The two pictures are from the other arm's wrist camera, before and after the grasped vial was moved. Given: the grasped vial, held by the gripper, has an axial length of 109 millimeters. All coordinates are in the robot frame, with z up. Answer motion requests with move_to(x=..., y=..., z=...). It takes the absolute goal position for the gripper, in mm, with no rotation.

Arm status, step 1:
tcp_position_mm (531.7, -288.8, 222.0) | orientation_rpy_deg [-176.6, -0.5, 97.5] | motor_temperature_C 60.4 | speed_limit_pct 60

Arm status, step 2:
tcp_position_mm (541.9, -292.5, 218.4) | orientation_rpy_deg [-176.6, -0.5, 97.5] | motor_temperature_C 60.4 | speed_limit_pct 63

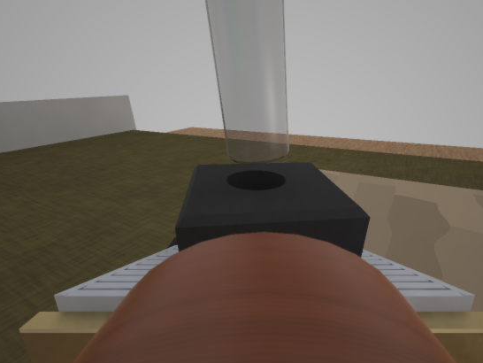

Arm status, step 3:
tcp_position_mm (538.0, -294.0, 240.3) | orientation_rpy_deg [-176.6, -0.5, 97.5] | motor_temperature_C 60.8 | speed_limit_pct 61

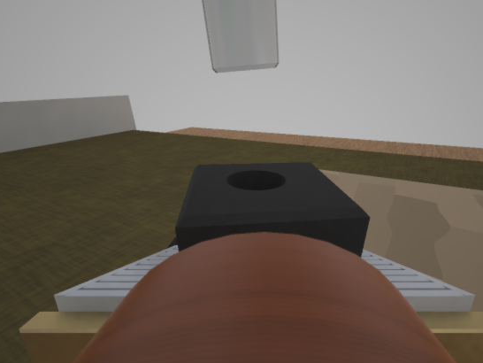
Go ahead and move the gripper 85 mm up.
move_to(x=538.0, y=-294.0, z=325.3)
